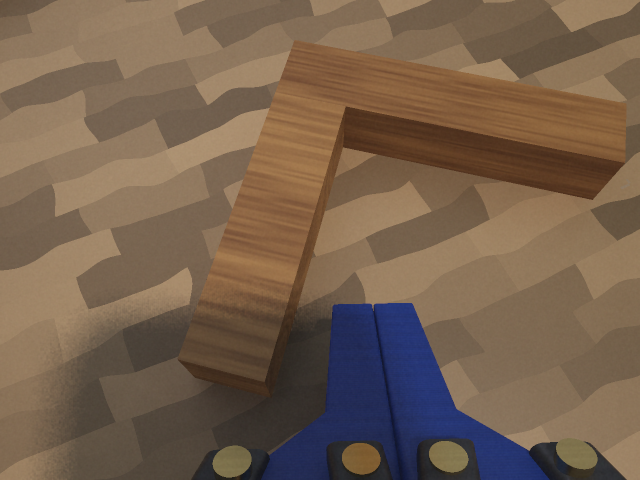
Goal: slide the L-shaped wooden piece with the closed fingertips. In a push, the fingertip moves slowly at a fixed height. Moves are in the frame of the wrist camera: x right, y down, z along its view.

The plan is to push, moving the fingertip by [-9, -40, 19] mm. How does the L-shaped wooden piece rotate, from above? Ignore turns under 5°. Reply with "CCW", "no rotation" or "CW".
CW

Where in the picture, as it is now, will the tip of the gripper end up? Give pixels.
[322, 148]

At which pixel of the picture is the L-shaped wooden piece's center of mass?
[371, 169]

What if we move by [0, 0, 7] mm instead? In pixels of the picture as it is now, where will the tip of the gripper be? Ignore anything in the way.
[367, 343]
